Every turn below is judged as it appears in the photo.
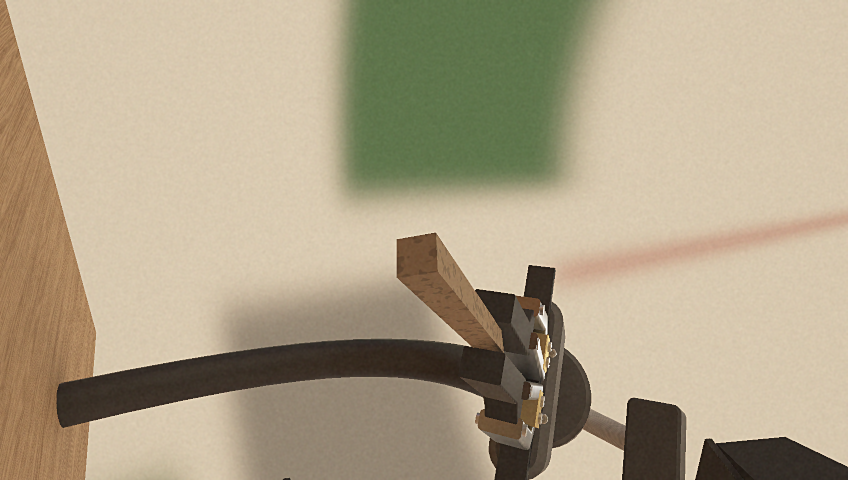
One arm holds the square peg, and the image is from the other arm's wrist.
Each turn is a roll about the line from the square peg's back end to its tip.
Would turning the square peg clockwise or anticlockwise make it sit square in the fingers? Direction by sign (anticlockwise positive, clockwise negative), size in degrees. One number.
-16.1
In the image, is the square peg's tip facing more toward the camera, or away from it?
Toward
